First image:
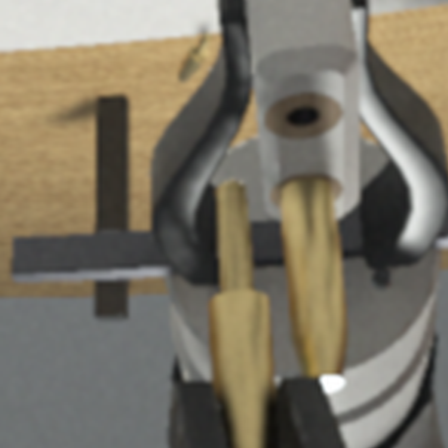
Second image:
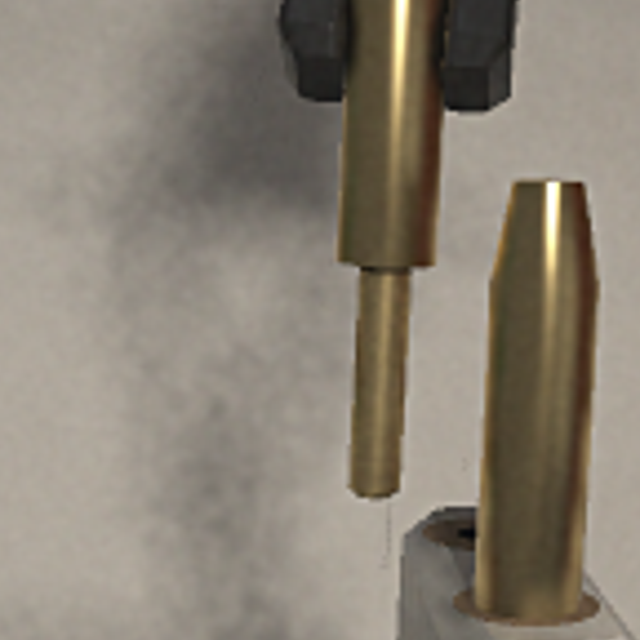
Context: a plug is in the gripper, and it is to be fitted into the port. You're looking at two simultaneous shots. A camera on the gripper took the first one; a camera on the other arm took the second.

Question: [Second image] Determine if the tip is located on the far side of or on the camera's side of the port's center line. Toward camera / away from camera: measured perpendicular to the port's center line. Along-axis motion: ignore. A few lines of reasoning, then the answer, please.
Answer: The second image: tip at (373, 494), port at (486, 534)
The first image: tip at (231, 185), port at (303, 116)
Let g be the gap along the axis, d the offset away from the second image's camera, and s the offset to the right in the second image
s ≈ -9.0 mm
In the second image it looks 2.7 mm out along the axis: 0.96 g + 0.26 d + 0.01 s = 2.7
In the first image it looks 8.2 mm out along the axis: 0.81 g - 0.58 d + 0.1 s = 8.2
Solving: g = 5.2 mm, d = -8.4 mm
So: camera's side
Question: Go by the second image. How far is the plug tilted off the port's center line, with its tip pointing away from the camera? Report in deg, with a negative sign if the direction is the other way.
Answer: 0
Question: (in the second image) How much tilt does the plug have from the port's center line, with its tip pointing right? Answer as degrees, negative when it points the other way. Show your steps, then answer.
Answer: Tip at (373, 494)
30 mm back along its center line: (393, 104)
If it were straight, that would be at (389, 103)
The difference has a component of 4.0 px right
At about 13.33 px/mm, that's 4.0 / 13.33 = 0.3 mm
Its back end leans asin(0.3 / 30) = 1° that way, so its tip points left
So: -1
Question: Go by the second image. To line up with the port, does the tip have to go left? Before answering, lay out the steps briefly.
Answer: Tip at (373, 494), port at (486, 534)
Gap along the axis ≈ 5.1 mm
Pushed straight in, it lands at (370, 558)
Its miss has a component of 114.5 px left
Scale that way ≈ 12.71 px/mm
Offset = 114.5 / 12.71 = 9.0 mm
So: no
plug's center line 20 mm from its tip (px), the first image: (239, 318)
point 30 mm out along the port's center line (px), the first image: (323, 320)
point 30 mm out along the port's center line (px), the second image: (503, 169)
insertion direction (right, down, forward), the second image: [-0.04, 0.99, -0.10]
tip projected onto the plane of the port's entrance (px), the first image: (230, 154)
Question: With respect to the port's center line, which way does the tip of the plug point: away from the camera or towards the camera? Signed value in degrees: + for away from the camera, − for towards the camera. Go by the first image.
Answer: 0
